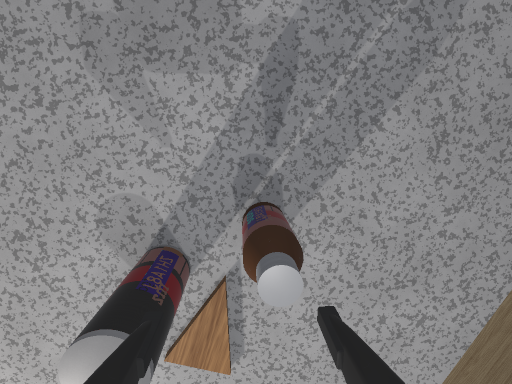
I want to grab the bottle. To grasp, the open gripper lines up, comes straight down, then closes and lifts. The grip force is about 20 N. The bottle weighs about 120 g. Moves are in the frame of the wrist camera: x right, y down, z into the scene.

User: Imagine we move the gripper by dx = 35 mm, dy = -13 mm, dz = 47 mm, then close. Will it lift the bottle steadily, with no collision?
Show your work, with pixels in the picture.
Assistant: Open fingertips: (243, 264) and (354, 261)
Their height above the table: 114 mm
Way in: clear.
The fingers overlap it by 11 mm from their tips.
They meet a corner or a slope.
That's too steep for friction to hold.
Answer: No

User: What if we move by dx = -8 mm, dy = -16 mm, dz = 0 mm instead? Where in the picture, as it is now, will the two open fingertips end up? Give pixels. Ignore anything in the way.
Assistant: (147, 285) and (300, 281)

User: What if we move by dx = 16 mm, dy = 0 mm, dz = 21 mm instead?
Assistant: (206, 300) and (336, 296)

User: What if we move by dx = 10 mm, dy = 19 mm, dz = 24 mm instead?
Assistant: (197, 332) and (325, 327)

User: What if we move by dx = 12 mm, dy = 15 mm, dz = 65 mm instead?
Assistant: (211, 297) and (313, 294)

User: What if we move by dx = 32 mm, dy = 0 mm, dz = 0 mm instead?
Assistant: (233, 318) and (383, 313)

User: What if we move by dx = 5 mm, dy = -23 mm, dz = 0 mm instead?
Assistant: (176, 269) and (328, 266)

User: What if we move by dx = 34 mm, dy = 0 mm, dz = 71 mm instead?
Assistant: (243, 273) and (341, 271)

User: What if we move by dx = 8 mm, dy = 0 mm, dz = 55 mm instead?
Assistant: (204, 280) and (311, 278)
